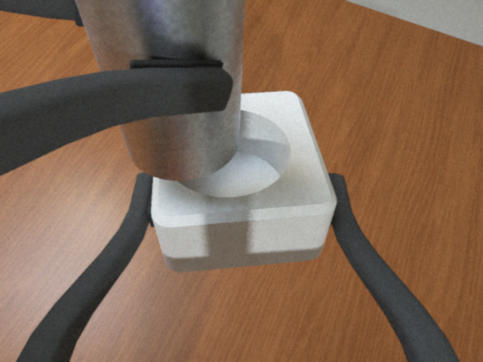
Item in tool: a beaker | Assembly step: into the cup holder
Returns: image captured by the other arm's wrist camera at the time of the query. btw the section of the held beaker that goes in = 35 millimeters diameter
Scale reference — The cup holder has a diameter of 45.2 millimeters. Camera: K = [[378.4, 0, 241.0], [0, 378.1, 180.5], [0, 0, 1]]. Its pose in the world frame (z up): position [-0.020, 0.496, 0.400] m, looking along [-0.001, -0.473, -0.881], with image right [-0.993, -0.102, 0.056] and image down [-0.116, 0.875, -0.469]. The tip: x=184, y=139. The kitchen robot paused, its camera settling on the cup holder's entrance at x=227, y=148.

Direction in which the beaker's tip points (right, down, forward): [-0.01, 0.66, 0.75]
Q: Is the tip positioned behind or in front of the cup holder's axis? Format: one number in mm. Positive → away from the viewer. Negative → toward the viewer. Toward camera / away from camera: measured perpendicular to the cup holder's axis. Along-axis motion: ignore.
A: -7.4
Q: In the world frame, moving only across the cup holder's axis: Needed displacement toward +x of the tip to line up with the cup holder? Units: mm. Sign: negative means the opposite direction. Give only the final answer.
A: -12.4
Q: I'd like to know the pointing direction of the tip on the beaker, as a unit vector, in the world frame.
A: [-0.07, 0.23, -0.97]
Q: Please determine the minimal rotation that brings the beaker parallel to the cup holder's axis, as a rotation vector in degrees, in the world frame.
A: [0, 0, 0]
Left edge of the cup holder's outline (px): x=163, y=153
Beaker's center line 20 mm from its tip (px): x=176, y=86
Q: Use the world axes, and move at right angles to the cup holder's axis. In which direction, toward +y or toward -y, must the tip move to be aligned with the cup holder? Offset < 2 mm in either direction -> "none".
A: -y
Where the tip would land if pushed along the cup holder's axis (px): x=187, y=166
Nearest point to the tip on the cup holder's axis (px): x=226, y=121
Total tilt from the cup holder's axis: 0.0°
